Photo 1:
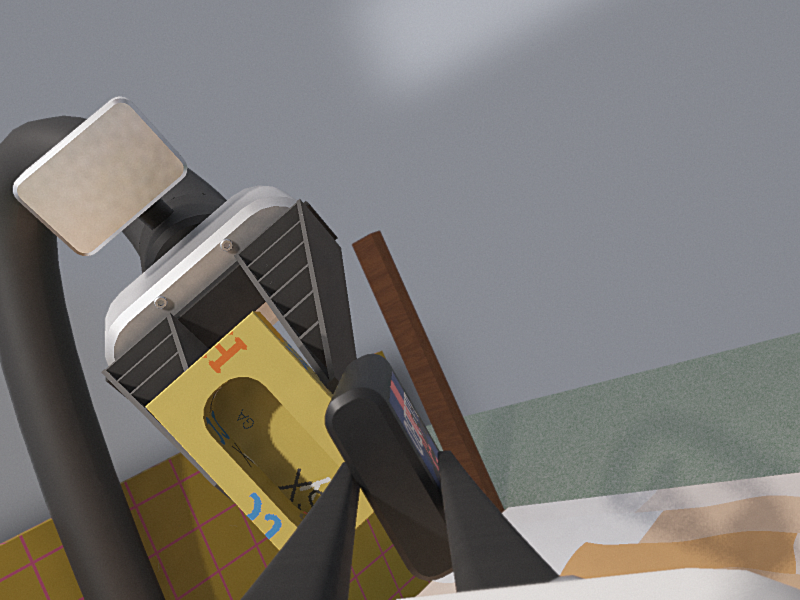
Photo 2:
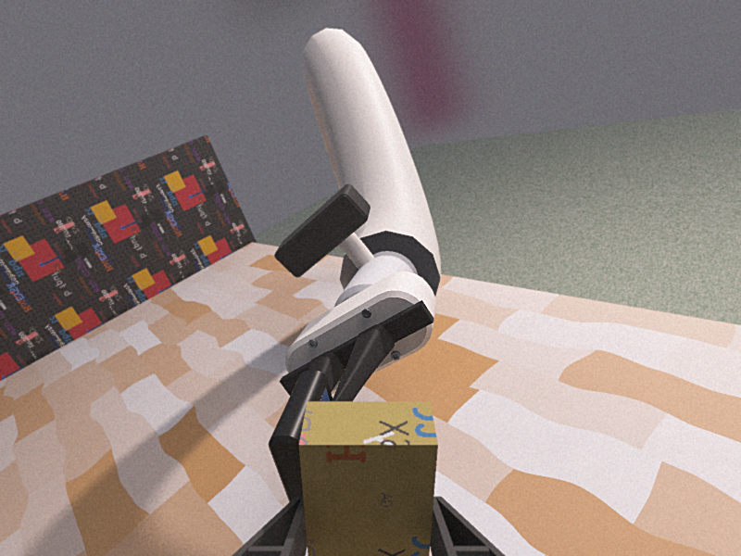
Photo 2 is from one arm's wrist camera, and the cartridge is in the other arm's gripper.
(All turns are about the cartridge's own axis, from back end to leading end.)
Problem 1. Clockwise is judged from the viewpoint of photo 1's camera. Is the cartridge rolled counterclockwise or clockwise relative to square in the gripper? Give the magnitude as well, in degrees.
counterclockwise, 23°
